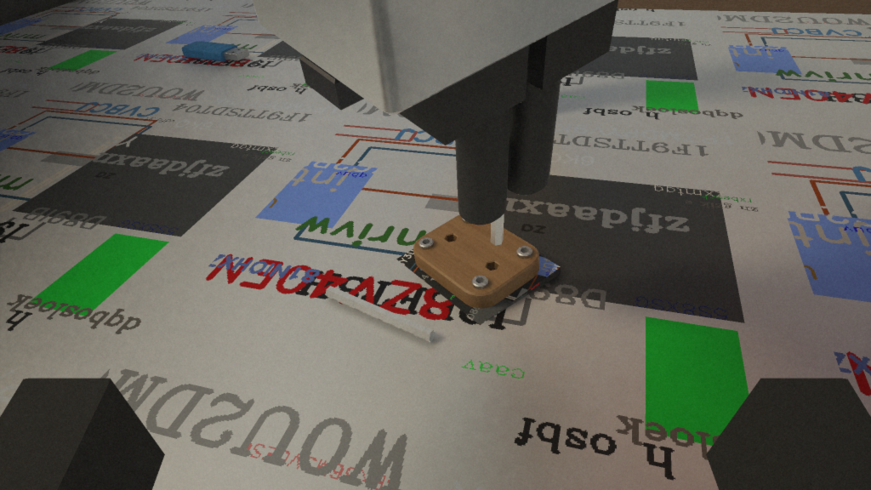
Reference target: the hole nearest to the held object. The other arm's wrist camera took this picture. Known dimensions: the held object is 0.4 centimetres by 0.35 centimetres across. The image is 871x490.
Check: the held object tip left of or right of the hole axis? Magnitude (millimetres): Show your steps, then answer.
Tip at [496, 241], hole at [492, 265]
Gap along the axis ≈ 12.0 mm
Pushed straight in, it lands at [498, 269]
Its miss has a component of 5.8 px right
Scale that way ≈ 3.08 px/mm
Offset = 5.8 / 3.08 = 1.9 mm
Final answer: right, 1.9 mm
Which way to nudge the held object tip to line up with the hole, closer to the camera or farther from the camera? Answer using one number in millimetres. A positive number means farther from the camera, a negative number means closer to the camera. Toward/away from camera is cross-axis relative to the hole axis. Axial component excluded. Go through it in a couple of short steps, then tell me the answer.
Tip at [496, 241], hole at [492, 265]
Gap along the axis ≈ 12.0 mm
Pushed straight in, it lands at [498, 269]
Its miss has a component of 4.7 px closer to the camera
Scale that way ≈ 2.07 px/mm
Offset = 4.7 / 2.07 = 2.3 mm
Final answer: +2.3
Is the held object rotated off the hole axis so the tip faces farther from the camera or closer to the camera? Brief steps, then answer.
If it were straight, the held object would be seen about 50° from end-on
It's seen about 42° from end-on
Its tail end leans 50 - 42 = 8° closer to the camera, so its tip points farther from the camera
Final answer: farther
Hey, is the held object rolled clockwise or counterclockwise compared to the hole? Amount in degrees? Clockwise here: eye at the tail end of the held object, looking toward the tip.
Hard to tell from this view: somewhere between 17° clockwise and 12° counterclockwise. A closer look or another angle would help.
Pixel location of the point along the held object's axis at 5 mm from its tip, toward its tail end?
[497, 230]
